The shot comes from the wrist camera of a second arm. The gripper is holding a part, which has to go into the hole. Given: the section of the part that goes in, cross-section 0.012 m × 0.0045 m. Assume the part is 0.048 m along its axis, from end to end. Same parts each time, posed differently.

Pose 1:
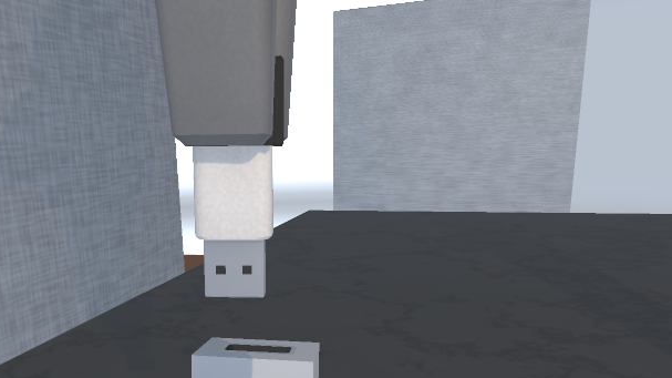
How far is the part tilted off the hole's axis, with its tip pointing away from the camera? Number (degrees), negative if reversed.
5

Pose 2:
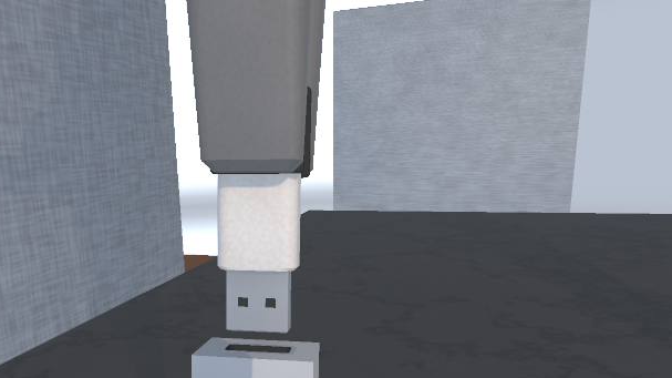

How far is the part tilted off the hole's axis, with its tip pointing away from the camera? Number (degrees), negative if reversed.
0

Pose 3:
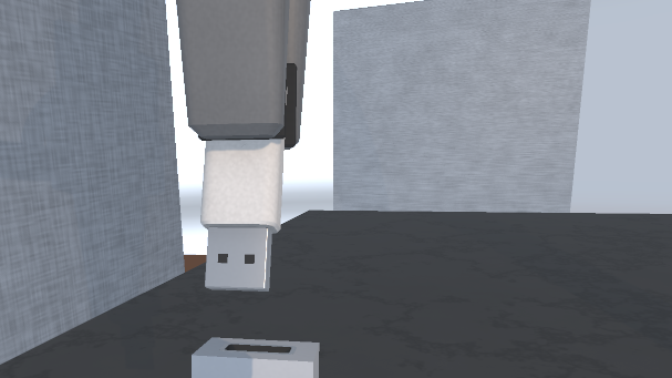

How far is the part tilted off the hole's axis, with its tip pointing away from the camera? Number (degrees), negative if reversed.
-14

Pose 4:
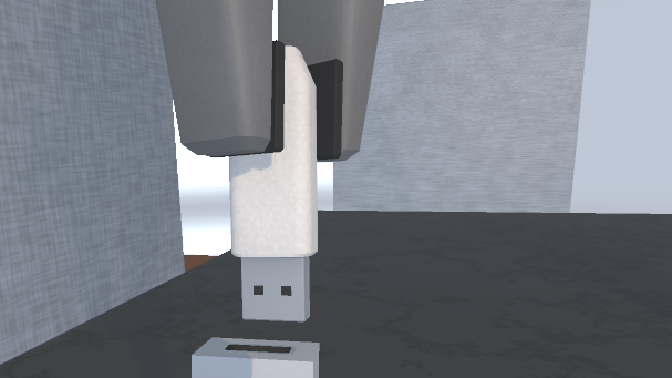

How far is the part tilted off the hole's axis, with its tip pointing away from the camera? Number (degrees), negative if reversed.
0

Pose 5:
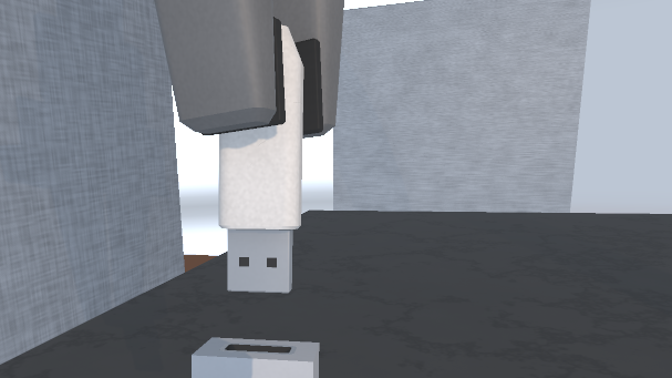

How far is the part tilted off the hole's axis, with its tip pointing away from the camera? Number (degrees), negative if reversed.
0

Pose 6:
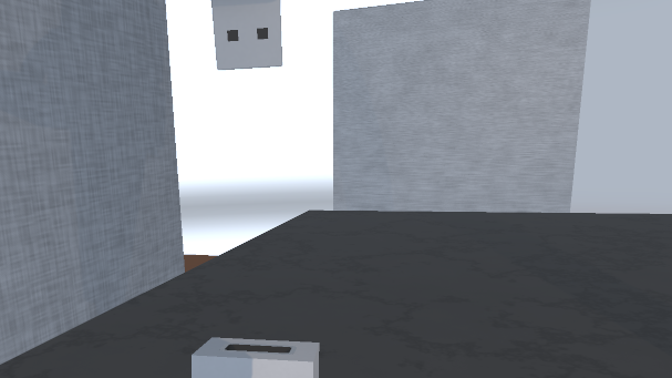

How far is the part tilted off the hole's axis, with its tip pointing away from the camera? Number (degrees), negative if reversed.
19

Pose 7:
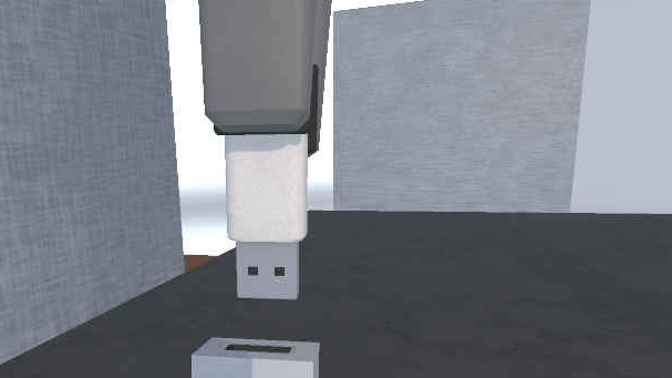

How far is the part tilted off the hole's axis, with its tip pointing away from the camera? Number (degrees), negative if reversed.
7

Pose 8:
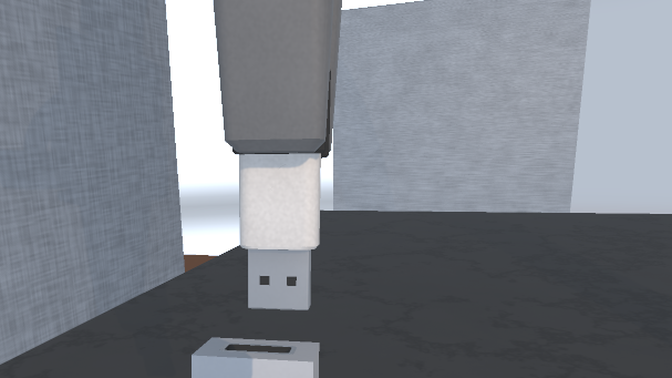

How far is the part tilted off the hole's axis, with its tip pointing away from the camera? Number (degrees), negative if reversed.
1
